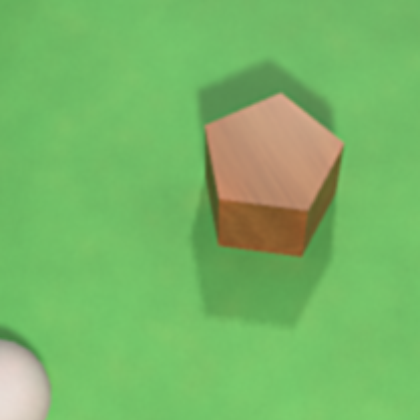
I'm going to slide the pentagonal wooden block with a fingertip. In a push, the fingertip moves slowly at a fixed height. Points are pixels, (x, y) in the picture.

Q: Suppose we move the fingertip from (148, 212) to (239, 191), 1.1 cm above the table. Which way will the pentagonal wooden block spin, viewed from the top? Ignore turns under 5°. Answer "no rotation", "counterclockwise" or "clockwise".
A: no rotation
